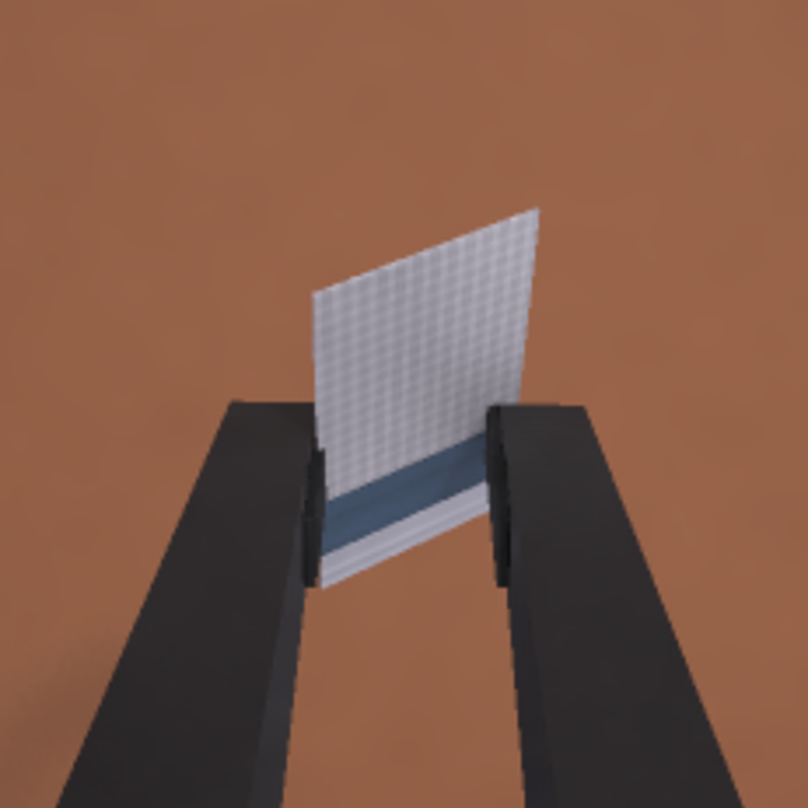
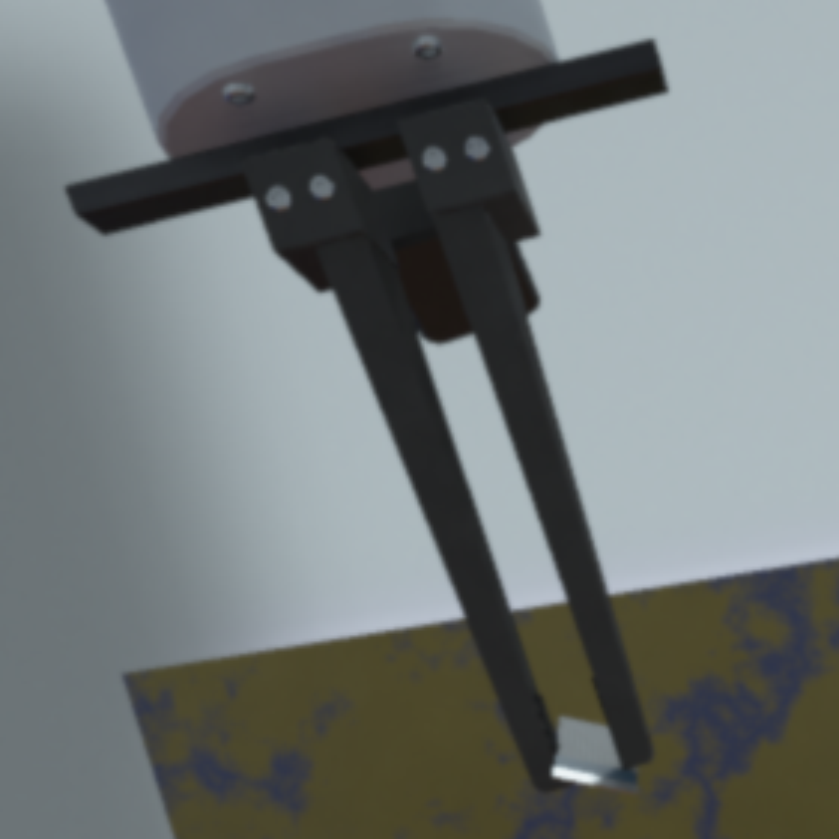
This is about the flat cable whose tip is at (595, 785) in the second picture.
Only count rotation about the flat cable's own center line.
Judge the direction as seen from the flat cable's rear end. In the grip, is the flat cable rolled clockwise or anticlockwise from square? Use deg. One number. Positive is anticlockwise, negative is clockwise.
31

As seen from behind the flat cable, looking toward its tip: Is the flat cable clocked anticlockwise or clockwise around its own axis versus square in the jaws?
Anticlockwise

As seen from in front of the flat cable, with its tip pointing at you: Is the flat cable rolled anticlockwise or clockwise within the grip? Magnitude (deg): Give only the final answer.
Clockwise, 31°
